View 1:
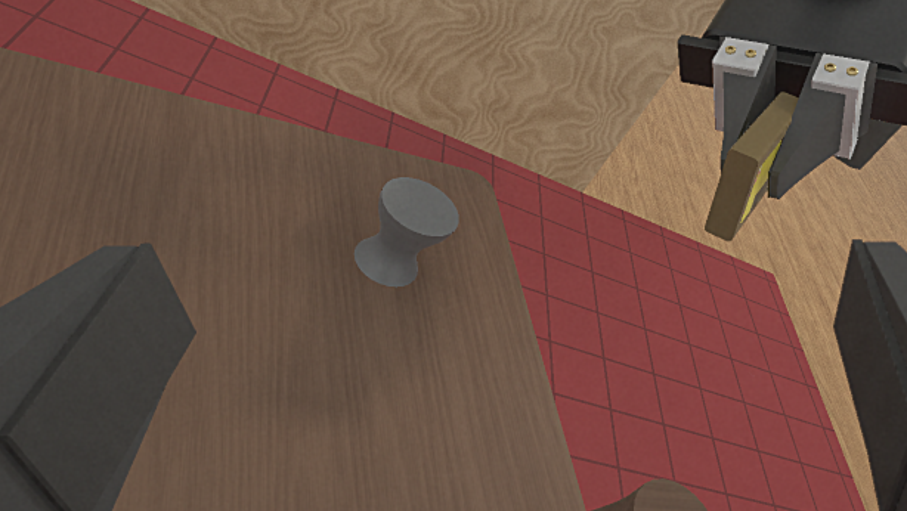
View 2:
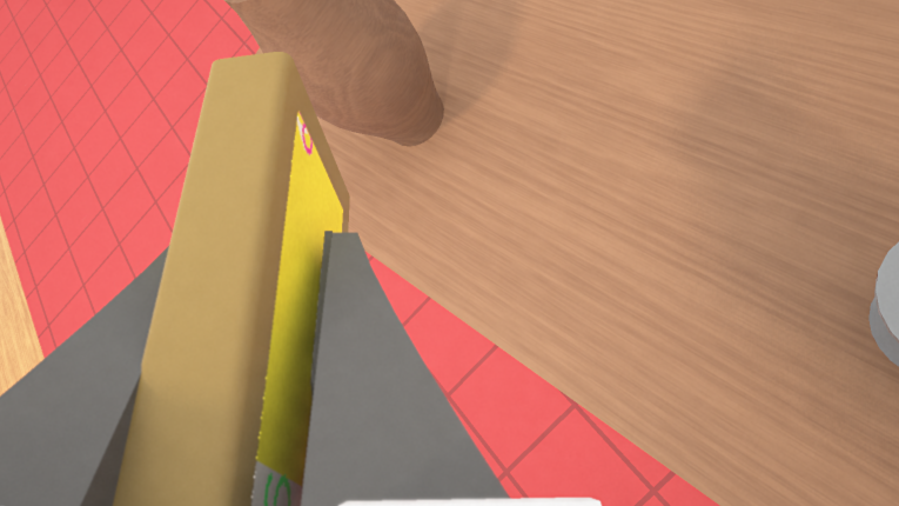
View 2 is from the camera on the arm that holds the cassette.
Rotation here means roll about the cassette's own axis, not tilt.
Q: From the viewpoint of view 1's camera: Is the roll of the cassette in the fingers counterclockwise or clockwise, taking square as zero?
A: clockwise
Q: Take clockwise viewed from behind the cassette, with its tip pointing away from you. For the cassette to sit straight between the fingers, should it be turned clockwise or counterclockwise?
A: clockwise
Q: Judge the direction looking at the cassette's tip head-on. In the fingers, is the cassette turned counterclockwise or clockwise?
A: clockwise
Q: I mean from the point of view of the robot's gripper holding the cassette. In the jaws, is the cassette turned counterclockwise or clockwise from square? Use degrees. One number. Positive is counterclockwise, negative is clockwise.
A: 11
